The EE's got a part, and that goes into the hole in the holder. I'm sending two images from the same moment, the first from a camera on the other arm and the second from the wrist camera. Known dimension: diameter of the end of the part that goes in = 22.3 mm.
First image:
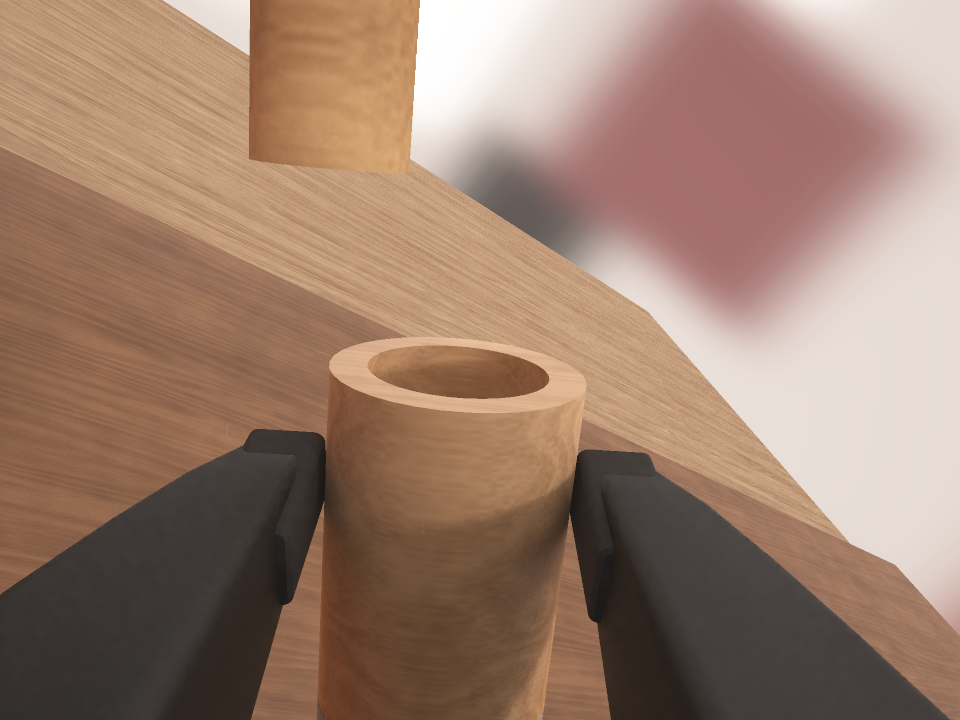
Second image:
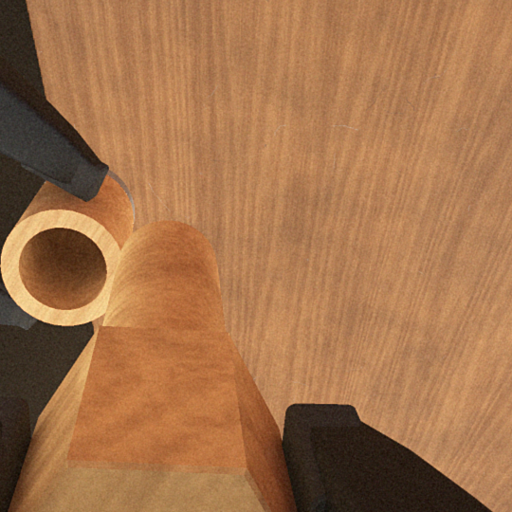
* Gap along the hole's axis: 22.7 mm
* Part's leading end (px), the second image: (167,268)
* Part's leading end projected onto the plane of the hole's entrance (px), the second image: (168,236)
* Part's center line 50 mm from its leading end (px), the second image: (161,378)
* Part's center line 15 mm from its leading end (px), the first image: (334,52)
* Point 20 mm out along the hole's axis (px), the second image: (50,300)
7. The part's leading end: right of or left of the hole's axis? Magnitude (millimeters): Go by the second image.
Right, 24.3 mm
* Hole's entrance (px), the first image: (458,369)
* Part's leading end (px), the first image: (330,165)
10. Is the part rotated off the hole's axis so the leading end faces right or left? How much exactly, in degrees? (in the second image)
Right, 1°
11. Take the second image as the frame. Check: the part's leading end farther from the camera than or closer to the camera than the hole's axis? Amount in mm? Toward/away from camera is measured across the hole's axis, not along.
Closer, 15.2 mm
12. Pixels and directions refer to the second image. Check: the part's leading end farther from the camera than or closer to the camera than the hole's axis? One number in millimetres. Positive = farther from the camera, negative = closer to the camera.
-15.2
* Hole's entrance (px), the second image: (62,269)
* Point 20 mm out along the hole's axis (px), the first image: (472,206)
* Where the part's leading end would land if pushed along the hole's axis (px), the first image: (325,320)
